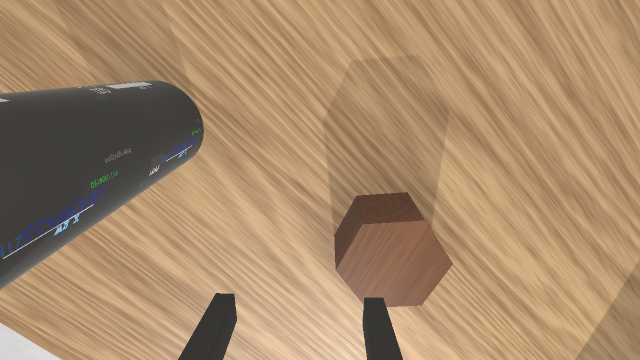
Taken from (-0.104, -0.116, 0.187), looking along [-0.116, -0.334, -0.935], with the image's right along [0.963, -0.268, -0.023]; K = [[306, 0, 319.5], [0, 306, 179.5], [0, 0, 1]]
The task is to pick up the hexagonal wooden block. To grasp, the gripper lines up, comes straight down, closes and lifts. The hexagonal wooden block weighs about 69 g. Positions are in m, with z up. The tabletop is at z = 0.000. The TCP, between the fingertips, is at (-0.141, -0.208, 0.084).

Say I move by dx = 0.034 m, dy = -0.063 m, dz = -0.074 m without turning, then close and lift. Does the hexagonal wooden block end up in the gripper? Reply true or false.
false

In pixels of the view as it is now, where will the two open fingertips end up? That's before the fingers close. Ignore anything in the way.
(341, 288) and (418, 290)

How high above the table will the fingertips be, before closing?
0.010 m

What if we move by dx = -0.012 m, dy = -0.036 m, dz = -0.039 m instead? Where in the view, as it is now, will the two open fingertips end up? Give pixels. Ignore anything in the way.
(257, 308) and (350, 311)

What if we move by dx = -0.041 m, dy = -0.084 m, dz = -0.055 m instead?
(246, 351) and (324, 353)

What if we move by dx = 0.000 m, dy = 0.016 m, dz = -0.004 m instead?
(224, 271) and (353, 275)

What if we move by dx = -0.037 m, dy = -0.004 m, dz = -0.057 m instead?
(208, 256) and (295, 258)

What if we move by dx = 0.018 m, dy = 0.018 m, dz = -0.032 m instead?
(275, 226) and (384, 229)
